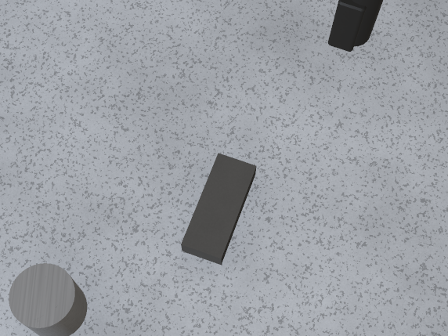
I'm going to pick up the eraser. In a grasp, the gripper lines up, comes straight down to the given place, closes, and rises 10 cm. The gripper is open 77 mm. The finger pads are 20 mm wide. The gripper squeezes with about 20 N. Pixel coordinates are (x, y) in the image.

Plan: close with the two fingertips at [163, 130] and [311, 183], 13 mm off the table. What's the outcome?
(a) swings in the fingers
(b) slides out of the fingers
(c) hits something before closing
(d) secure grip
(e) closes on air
e
